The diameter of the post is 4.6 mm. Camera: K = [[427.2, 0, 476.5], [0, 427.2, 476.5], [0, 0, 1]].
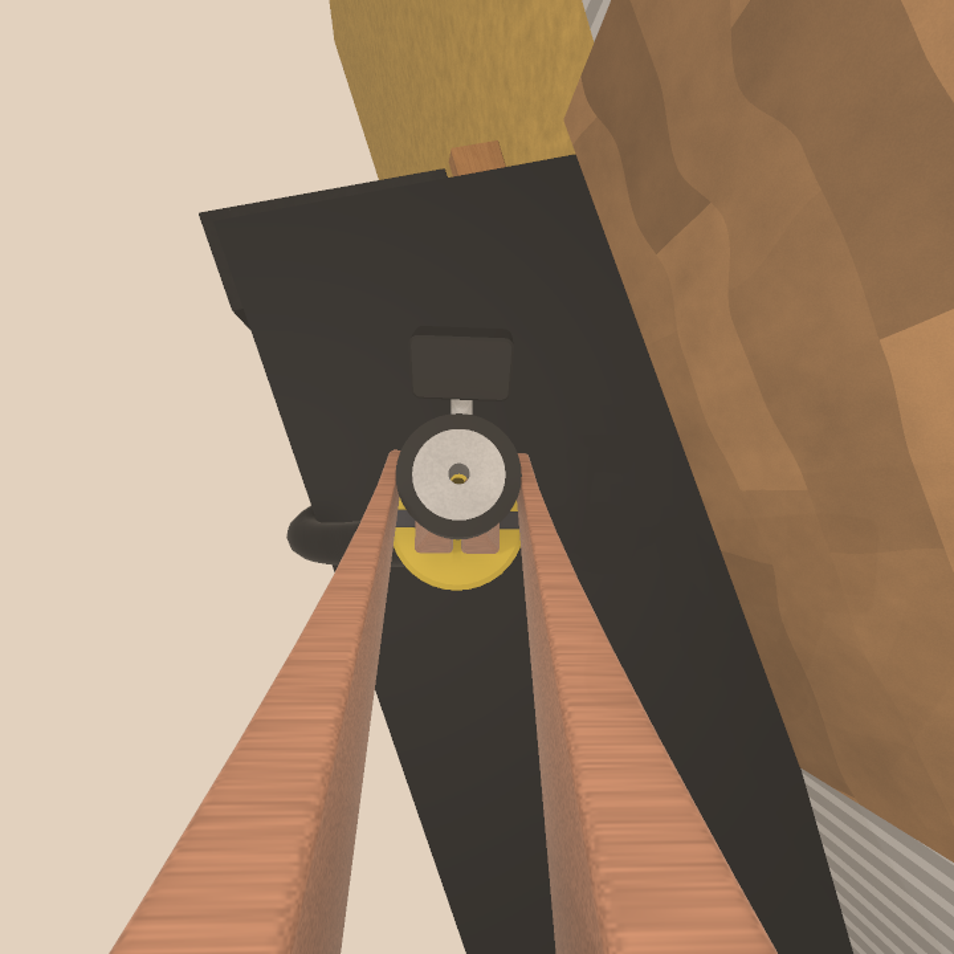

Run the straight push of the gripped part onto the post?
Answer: Yes. It's lined up and straight, so guide it straight on.
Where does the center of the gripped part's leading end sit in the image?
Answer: [458, 483]
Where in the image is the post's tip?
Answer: [458, 484]
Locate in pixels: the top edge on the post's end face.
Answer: [458, 477]
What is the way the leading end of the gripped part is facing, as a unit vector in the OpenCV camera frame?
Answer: [-0.05, 0.19, 0.98]
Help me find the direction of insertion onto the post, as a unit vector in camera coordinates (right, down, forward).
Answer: [-0.05, 0.19, 0.98]
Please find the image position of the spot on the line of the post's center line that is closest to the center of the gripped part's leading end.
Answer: [458, 482]
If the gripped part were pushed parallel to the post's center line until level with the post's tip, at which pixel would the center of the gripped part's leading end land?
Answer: [458, 486]
